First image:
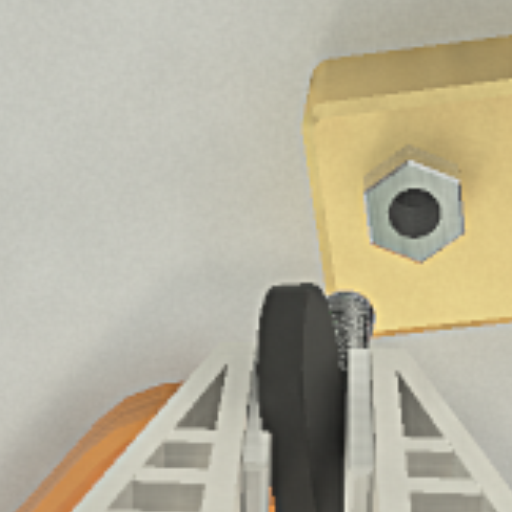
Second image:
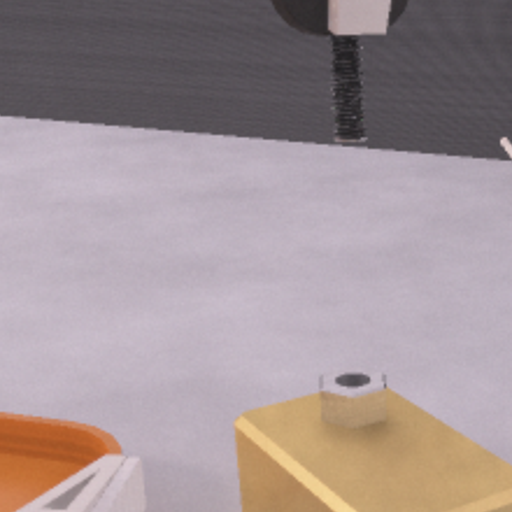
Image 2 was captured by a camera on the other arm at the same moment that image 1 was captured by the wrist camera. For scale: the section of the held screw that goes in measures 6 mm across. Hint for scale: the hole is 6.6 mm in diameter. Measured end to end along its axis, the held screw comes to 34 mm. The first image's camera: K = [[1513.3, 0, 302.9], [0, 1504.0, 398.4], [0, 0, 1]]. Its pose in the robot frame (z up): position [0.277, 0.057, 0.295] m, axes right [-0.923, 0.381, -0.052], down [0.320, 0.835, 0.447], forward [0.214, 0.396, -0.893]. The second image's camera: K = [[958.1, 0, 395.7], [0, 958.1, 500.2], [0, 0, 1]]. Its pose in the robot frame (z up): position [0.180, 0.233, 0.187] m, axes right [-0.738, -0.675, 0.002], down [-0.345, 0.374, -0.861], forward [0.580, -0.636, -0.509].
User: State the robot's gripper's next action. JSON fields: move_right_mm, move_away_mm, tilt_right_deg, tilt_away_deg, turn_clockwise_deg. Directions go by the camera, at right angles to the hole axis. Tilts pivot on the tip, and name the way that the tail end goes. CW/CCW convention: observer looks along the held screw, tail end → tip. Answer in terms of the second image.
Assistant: {"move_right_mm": -0.5, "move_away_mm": -8.1, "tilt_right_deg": 2, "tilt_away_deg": -5, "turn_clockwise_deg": 0}
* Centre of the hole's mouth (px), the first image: [414, 213]
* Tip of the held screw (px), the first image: [347, 316]
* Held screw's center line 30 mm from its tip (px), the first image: [301, 458]
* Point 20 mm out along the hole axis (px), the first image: [416, 273]
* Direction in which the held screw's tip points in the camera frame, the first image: [0.15, -0.44, 0.88]
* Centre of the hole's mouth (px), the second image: [352, 380]
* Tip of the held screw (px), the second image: [350, 140]
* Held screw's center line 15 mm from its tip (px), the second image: [345, 43]
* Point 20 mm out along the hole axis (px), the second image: [350, 274]
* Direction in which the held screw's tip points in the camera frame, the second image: [0.04, 0.90, 0.43]
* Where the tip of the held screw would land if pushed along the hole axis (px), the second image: [355, 363]
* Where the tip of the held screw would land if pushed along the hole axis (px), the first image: [355, 185]
